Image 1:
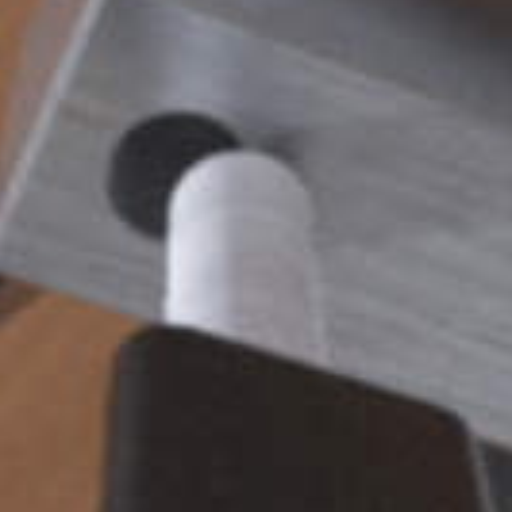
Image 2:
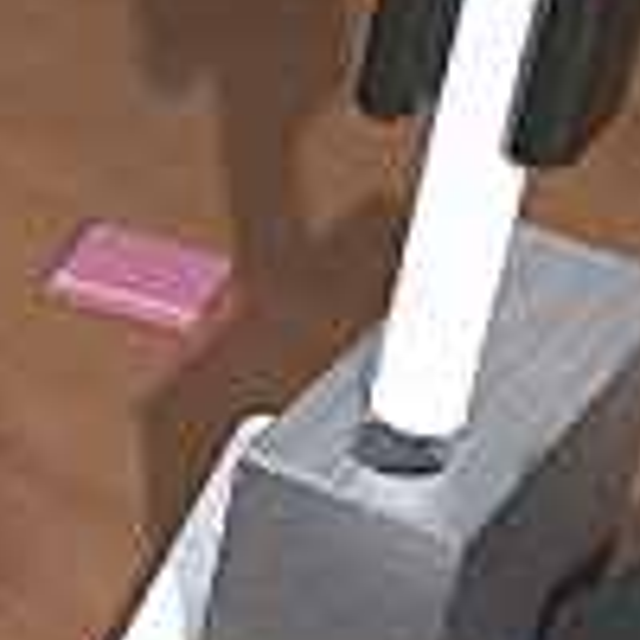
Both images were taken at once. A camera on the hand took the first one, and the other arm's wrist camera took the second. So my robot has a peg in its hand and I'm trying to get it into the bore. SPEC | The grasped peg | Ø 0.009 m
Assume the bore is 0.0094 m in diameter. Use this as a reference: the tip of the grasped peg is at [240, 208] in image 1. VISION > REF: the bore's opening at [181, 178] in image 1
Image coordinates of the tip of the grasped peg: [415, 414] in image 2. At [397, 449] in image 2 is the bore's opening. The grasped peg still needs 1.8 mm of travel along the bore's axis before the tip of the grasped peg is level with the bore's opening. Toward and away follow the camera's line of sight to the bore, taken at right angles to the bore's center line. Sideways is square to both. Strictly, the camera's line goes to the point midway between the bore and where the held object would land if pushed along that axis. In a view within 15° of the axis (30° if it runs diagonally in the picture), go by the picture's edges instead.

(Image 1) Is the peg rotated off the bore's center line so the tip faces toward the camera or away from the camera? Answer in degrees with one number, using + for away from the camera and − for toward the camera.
0
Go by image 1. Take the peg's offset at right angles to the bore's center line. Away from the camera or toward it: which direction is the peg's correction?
Toward the camera.
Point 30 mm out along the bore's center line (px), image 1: [175, 437]
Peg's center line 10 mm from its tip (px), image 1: [243, 285]
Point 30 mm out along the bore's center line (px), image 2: [460, 185]
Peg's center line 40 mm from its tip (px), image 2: [502, 55]
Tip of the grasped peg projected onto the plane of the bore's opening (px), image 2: [411, 430]
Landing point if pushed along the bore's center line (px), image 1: [240, 195]
